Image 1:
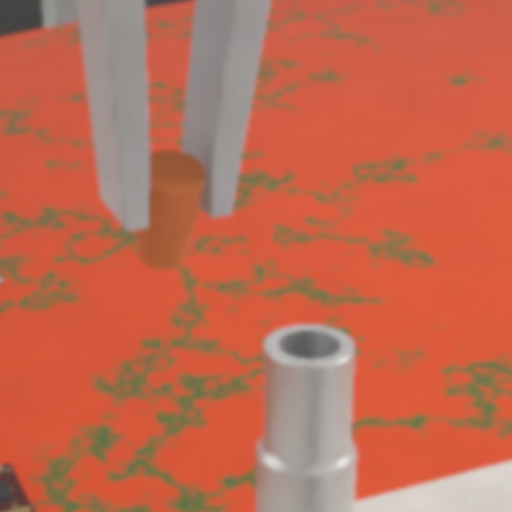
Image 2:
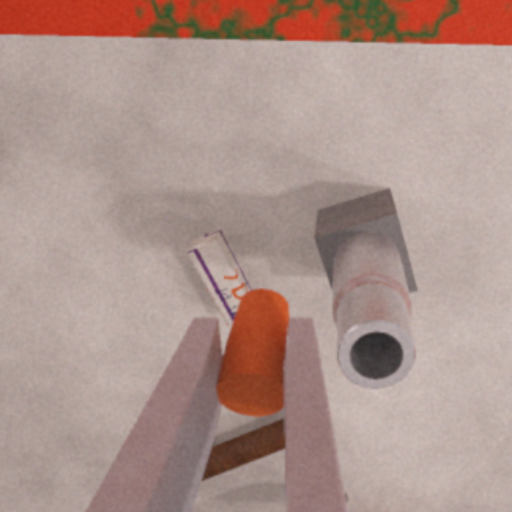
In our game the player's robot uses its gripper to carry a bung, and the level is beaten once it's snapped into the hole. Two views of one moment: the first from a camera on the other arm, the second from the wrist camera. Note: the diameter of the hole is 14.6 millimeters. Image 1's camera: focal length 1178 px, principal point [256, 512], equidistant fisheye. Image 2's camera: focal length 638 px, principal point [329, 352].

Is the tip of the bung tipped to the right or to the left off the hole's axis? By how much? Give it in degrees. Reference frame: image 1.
left, 7.5°
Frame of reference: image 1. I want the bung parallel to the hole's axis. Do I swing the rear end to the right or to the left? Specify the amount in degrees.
left, 7.5°
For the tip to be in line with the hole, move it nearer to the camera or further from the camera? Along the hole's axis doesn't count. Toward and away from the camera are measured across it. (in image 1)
nearer
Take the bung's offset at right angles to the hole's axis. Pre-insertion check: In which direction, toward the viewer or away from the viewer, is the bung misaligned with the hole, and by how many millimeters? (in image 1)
Away from the viewer, 10.0 mm
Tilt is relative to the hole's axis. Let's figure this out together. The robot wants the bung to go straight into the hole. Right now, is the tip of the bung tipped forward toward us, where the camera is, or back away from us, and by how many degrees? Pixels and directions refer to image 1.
Back away from us, 20.6 degrees.
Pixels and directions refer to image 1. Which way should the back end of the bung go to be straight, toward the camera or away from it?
Away from the camera, by 20.6°.
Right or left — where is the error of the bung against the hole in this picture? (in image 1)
Left
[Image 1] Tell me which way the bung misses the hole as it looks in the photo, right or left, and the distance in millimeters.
Left, 34.1 millimeters
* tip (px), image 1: [161, 253]
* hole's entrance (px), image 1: [309, 344]
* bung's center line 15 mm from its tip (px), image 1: [167, 205]
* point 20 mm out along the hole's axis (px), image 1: [311, 265]
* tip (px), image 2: [264, 306]
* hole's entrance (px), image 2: [376, 356]
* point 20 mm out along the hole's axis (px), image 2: [380, 395]
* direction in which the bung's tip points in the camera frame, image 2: [0.04, -0.77, 0.64]
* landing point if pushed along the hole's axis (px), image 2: [272, 275]
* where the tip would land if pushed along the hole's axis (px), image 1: [164, 326]
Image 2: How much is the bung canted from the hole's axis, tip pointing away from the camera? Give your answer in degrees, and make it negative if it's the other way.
-21.9
